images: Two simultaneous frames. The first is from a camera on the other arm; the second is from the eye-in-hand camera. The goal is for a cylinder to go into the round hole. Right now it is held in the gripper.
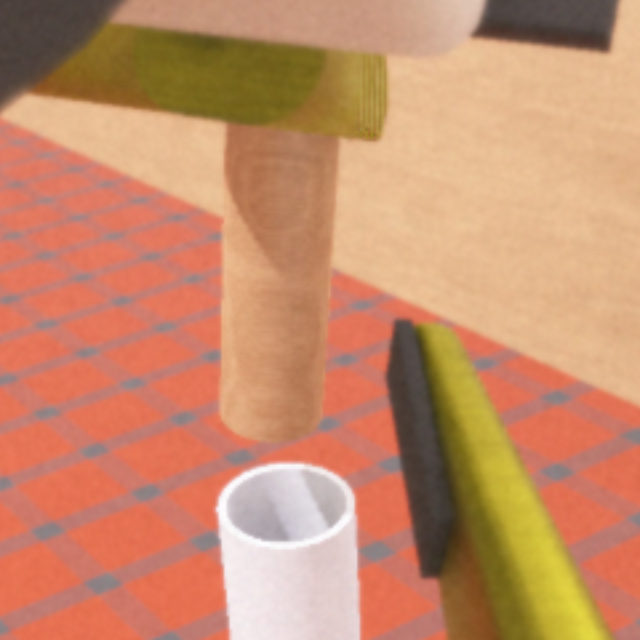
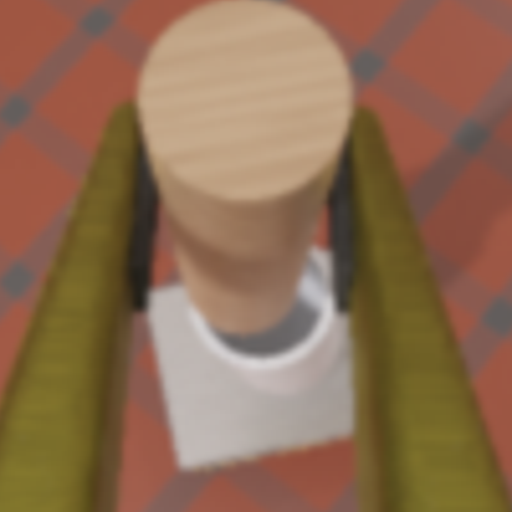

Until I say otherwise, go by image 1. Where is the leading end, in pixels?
(271, 411)

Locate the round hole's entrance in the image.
(285, 504)

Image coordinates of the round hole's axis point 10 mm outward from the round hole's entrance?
(283, 463)

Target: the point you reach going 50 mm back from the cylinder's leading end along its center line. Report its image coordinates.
(280, 174)

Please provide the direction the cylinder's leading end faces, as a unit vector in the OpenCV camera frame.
[0.01, 0.85, 0.53]

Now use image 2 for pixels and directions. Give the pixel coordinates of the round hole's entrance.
(261, 295)

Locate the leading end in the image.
(242, 276)

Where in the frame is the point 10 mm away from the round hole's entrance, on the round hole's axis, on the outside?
(257, 286)

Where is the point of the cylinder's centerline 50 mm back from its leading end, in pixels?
(243, 206)

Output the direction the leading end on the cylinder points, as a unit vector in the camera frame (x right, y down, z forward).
[-0.01, 0.31, 0.95]

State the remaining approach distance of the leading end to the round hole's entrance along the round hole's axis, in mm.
22 mm

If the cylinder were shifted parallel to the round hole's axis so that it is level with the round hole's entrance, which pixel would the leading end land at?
(253, 297)

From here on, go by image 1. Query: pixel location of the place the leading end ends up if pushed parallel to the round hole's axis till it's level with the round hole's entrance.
(277, 504)

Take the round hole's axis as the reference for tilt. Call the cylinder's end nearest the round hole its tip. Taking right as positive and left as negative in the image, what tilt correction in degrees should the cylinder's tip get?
5°

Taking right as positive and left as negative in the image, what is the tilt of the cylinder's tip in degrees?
-5°

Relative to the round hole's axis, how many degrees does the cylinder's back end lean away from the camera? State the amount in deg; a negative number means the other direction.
-1

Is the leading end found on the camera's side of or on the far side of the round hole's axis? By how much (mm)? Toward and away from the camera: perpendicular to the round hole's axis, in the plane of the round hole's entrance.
0 mm

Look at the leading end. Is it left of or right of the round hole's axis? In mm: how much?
left, 2 mm

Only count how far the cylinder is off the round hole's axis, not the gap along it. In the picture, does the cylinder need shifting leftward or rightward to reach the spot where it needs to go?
It needs shifting rightward.

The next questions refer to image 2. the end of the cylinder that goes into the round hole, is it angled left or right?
left

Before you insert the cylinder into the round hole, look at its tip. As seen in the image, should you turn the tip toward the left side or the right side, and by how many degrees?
The right side, 6 degrees
